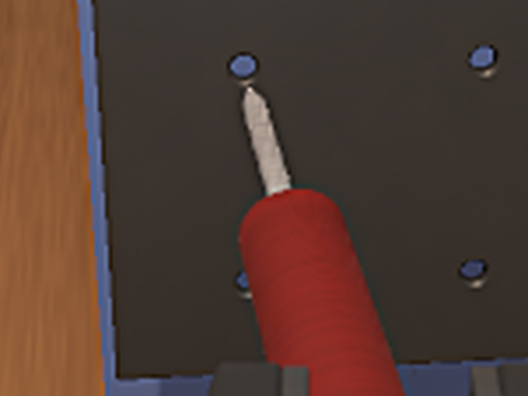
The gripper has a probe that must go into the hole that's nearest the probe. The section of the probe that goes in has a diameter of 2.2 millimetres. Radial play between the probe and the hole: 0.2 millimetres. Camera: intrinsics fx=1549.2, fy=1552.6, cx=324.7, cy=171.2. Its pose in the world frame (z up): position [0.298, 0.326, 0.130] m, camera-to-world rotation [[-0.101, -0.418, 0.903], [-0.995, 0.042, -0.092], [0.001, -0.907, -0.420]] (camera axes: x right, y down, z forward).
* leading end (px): (249, 88)
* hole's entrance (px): (243, 69)
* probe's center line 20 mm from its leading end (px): (281, 199)
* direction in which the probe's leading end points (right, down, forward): [-0.18, -0.52, 0.84]
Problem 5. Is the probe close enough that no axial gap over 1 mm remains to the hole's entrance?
no
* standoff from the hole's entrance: 6.3 mm
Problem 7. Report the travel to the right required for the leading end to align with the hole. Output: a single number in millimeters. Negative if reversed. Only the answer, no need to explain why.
-0.2
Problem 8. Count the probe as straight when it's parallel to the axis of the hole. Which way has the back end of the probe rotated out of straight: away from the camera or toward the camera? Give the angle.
Away from the camera, 7°
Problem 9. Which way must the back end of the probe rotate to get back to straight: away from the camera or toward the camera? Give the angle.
Toward the camera, 7°
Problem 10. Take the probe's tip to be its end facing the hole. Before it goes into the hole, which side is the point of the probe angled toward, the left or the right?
It's angled toward the left.
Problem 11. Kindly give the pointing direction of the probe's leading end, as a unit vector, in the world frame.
[0.99, 0.08, 0.12]
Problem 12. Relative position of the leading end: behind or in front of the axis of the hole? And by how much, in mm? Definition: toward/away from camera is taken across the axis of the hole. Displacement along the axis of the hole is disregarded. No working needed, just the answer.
0.4 mm in front
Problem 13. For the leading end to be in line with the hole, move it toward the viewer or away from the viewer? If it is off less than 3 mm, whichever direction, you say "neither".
neither
